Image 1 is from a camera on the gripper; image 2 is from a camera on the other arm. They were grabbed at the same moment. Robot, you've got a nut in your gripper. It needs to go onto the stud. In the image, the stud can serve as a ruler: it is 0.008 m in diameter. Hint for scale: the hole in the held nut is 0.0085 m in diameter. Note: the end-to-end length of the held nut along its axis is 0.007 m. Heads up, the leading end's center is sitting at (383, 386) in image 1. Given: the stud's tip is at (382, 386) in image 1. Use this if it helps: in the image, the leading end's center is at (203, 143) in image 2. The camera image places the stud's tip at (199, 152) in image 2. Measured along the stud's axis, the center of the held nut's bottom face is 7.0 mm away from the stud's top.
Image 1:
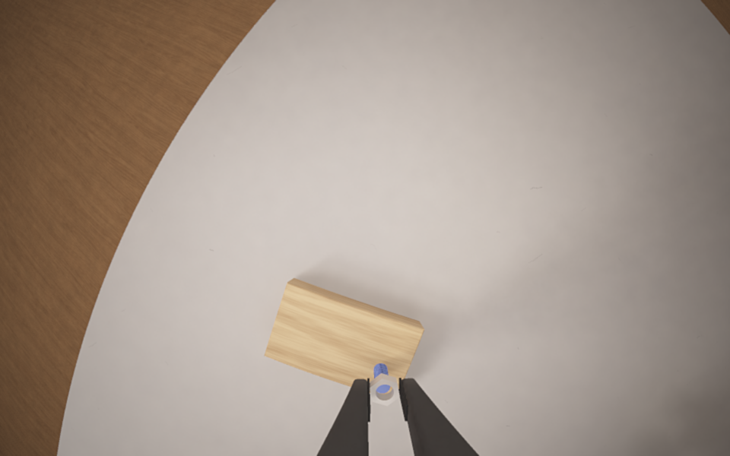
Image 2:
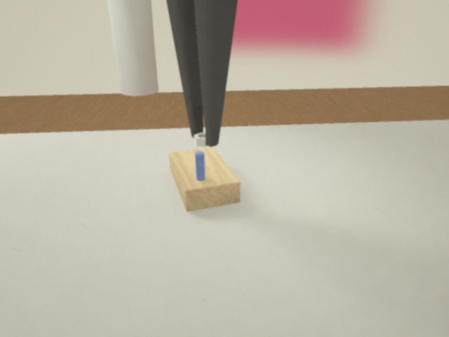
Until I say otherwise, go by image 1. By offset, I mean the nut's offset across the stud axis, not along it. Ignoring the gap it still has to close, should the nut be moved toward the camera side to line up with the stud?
No
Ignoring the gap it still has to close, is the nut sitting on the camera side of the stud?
Yes
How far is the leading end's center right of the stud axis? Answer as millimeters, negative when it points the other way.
0.7
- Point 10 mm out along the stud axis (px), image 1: (383, 395)
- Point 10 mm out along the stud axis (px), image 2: (199, 141)
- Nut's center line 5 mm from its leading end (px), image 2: (203, 137)
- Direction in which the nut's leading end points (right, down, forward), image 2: [0.00, 0.90, 0.44]
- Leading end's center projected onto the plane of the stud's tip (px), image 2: (203, 151)
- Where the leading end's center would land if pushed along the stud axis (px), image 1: (383, 380)
